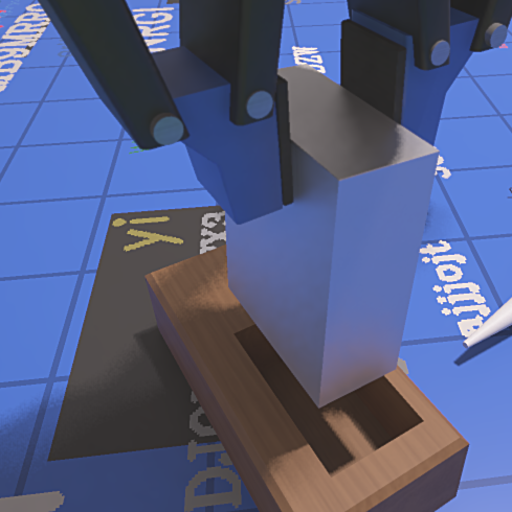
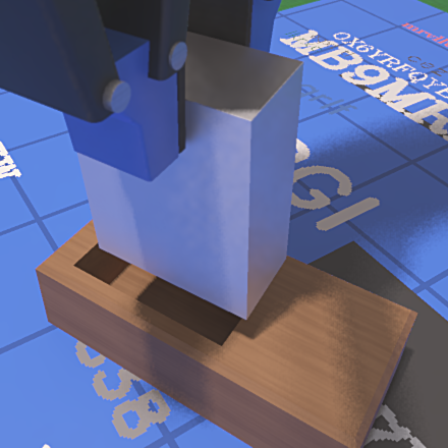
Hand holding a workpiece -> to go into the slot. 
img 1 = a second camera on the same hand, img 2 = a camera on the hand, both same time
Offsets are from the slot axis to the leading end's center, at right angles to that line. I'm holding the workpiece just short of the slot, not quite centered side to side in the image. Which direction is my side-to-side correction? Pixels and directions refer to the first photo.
Rightward.
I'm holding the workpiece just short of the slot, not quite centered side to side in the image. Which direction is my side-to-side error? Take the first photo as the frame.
Leftward.
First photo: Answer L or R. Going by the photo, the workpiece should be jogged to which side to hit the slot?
R
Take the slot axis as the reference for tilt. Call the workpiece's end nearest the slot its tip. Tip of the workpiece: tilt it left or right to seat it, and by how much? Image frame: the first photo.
Right by 4.0°
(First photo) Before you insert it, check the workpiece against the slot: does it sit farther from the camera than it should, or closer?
Farther
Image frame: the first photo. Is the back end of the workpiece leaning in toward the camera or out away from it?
away
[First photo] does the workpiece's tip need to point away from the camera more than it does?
yes
